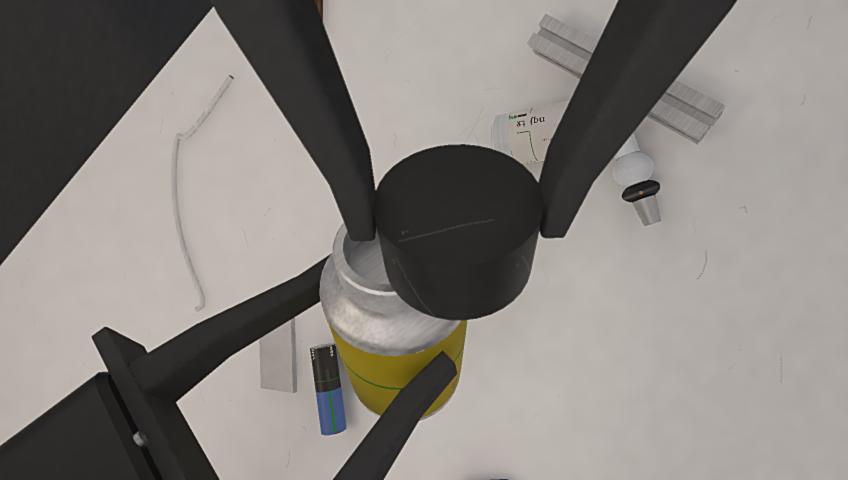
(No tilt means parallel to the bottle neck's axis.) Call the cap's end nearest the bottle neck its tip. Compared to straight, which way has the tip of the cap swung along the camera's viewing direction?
Toward the camera
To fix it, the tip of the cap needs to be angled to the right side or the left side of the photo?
It needs to be angled to the left side.
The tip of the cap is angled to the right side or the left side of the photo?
It is angled to the right side.
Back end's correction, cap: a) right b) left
a
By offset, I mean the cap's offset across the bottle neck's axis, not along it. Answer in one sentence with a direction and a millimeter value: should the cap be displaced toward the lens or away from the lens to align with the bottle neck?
It should be displaced 9.2 mm away from the lens.
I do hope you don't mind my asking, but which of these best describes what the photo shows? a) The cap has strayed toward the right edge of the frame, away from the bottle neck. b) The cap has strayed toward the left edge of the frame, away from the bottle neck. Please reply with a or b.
a
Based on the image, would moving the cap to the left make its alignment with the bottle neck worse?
No
